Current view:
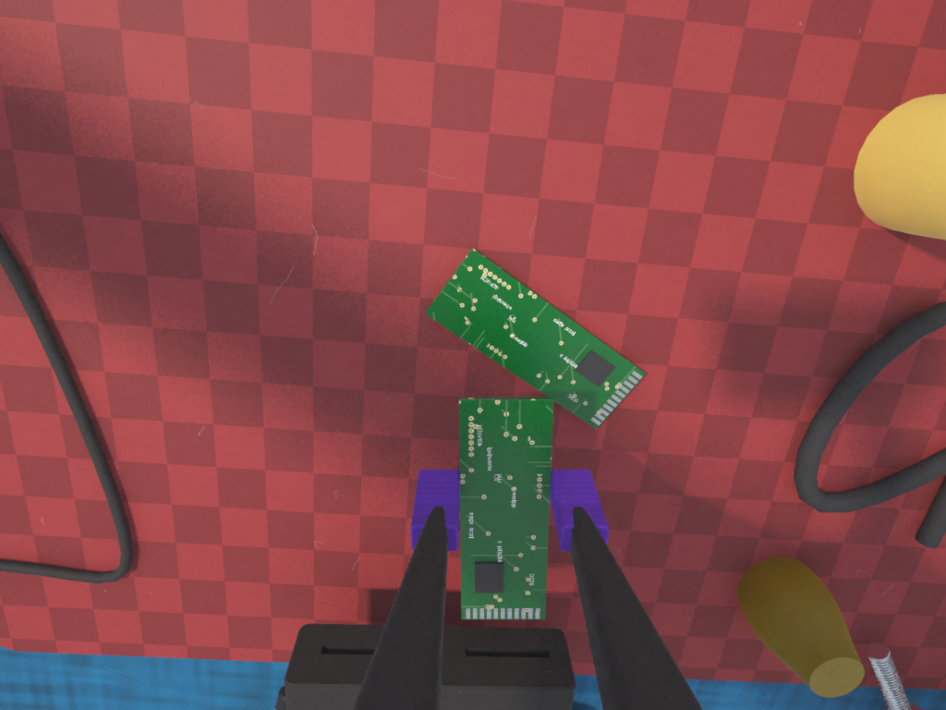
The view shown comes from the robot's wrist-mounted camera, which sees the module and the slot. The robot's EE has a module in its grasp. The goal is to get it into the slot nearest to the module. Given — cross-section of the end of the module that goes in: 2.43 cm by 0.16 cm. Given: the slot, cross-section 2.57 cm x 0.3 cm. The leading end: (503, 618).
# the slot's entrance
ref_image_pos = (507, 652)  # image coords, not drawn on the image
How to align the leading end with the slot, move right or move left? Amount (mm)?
2.3 mm right
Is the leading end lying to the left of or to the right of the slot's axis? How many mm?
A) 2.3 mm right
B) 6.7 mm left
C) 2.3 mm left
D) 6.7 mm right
C
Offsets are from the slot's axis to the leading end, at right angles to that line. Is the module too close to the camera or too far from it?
Too close
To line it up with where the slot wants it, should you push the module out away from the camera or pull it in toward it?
Push out
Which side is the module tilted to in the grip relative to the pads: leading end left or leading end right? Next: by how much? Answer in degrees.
0°
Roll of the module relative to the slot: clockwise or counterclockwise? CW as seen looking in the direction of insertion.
Clockwise
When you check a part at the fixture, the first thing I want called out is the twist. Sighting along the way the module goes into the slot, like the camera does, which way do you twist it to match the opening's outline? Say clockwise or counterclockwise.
counterclockwise
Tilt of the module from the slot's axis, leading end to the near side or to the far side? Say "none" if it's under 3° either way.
Near side
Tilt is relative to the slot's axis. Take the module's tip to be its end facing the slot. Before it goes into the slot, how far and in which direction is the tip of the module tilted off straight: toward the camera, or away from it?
4° toward the camera
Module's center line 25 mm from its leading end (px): (504, 543)
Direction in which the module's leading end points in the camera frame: [0.00, 0.96, 0.28]
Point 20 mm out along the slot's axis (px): (512, 601)
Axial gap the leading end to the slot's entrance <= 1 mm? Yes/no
No
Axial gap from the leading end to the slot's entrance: 15.7 mm
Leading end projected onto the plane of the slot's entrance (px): (499, 658)
